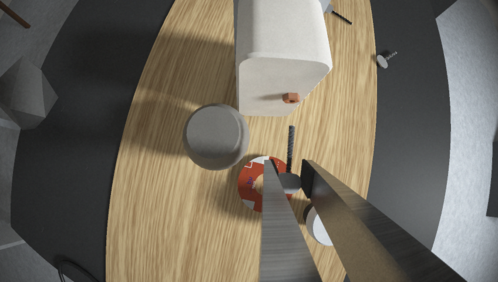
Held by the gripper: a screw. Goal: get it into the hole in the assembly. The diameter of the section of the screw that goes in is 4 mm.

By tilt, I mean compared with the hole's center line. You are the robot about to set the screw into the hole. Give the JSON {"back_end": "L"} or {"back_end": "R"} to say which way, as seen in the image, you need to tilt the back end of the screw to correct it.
{"back_end": "R"}
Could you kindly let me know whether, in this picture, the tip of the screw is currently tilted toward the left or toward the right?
The tip is tilted toward the right.
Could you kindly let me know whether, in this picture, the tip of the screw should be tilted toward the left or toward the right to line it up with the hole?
The tip should be tilted toward the left.
